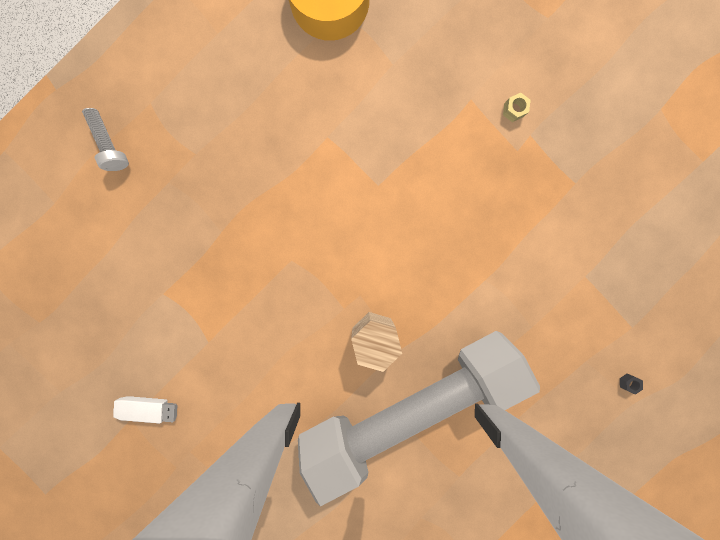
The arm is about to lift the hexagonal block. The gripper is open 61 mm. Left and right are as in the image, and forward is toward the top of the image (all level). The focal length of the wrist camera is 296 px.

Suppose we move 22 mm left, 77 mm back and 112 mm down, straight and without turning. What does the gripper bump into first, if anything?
The dumbbell

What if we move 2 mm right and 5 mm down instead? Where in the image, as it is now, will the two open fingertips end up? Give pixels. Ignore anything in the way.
(307, 402) and (473, 403)

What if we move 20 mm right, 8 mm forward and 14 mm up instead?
(356, 407) and (559, 408)

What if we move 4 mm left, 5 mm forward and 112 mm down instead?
(326, 324) and (410, 324)

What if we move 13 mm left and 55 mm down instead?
(297, 357) and (410, 357)
